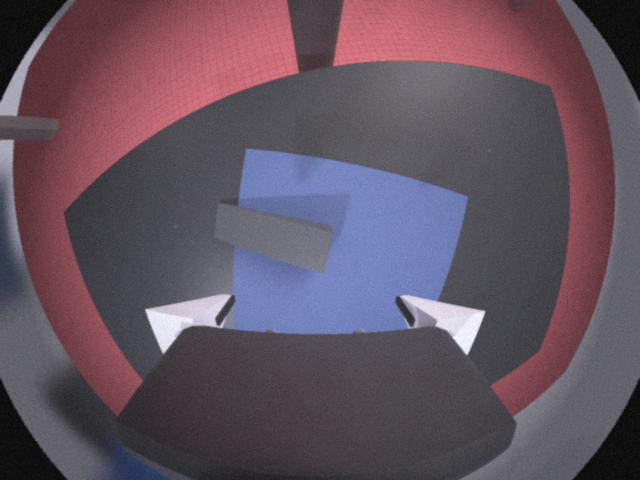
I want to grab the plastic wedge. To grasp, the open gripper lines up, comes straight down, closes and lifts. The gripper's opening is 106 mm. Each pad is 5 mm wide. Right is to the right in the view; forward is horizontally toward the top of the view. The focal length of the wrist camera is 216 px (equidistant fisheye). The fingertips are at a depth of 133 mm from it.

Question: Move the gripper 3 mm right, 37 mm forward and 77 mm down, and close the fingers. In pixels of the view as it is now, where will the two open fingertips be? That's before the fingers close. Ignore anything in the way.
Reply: (261, 222) and (374, 223)

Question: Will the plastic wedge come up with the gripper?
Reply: No.
